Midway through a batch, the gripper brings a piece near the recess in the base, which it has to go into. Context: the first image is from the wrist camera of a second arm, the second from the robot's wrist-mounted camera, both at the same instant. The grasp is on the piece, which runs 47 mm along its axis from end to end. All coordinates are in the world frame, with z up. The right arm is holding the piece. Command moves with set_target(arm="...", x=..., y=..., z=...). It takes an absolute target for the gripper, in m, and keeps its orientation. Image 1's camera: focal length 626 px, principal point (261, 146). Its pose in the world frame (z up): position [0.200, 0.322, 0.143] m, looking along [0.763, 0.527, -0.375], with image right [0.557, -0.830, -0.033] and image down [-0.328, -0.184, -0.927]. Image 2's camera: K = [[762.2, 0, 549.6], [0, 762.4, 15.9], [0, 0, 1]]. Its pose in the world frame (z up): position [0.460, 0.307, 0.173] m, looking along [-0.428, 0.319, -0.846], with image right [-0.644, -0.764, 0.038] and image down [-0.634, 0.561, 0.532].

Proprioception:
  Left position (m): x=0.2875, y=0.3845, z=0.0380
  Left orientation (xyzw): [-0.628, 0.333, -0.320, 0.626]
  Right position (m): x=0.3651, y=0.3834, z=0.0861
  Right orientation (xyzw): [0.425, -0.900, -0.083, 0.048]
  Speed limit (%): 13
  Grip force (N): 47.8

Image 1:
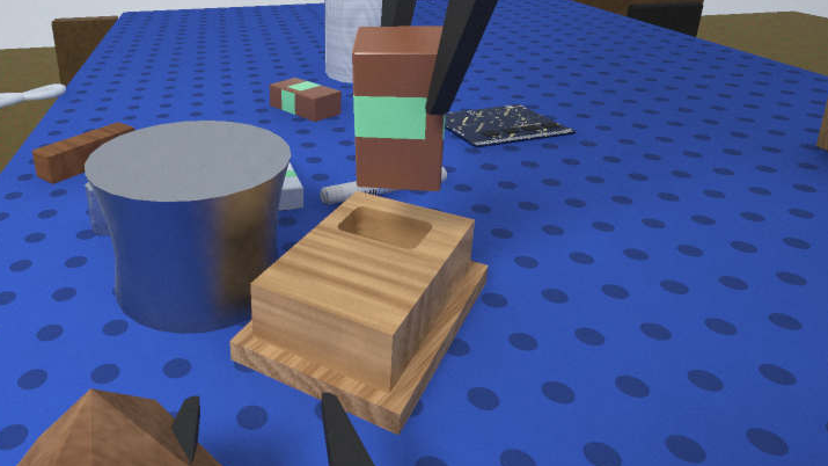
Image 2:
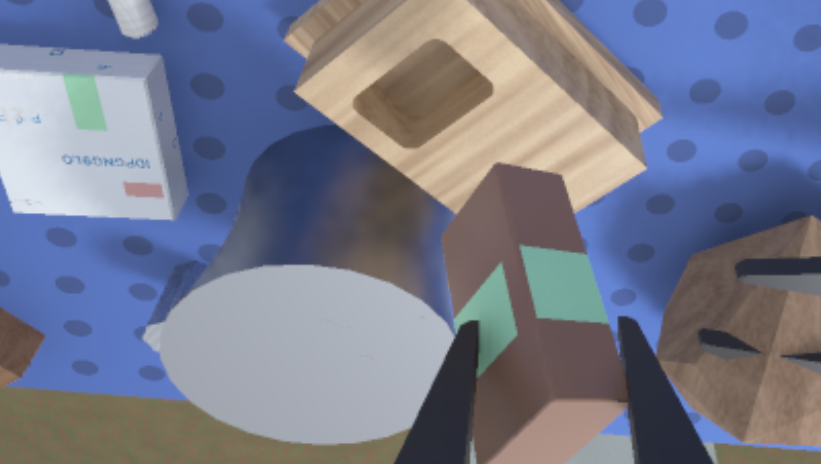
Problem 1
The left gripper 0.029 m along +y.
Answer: set_target(arm="left", x=0.2875, y=0.4135, z=0.0380)
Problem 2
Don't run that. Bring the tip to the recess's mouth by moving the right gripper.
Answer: set_target(arm="right", x=0.3816, y=0.3942, z=0.0558)
